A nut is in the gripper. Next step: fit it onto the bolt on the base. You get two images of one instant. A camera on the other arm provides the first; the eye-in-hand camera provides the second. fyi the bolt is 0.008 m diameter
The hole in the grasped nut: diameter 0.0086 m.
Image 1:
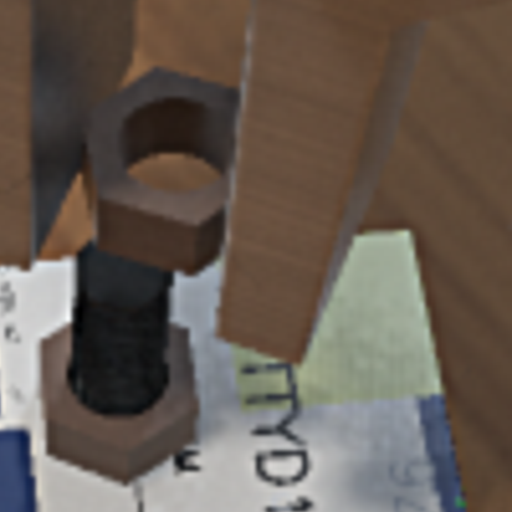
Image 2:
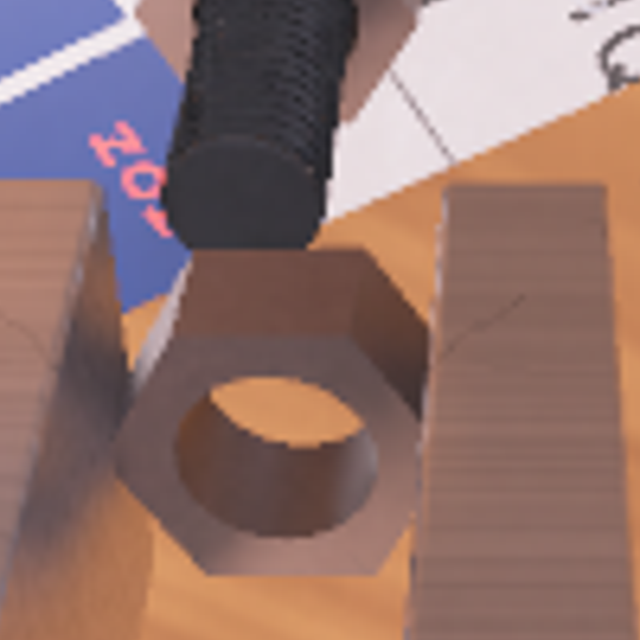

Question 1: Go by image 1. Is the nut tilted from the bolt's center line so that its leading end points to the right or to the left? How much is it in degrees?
right, 1°
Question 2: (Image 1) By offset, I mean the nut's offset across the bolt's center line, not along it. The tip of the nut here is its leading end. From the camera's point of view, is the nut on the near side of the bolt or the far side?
The near side.
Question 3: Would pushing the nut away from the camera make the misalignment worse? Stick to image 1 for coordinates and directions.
No
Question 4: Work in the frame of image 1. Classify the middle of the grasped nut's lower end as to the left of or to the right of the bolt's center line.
right
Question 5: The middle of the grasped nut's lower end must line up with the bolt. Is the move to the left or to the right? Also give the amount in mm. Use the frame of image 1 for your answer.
left, 3.4 mm
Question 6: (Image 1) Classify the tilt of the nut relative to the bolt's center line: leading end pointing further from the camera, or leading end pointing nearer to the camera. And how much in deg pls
nearer, 3°
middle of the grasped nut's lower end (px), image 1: (173, 199)
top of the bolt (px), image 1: (124, 267)
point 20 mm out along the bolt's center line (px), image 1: (131, 122)
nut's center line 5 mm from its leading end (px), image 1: (175, 159)
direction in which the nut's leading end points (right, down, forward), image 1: [0.00, 0.51, 0.86]
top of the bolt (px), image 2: (242, 207)
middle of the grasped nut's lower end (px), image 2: (296, 366)
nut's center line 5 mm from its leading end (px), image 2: (281, 434)
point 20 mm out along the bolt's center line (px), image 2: (192, 482)
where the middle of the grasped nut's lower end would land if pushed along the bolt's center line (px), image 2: (318, 209)
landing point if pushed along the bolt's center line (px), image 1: (166, 283)
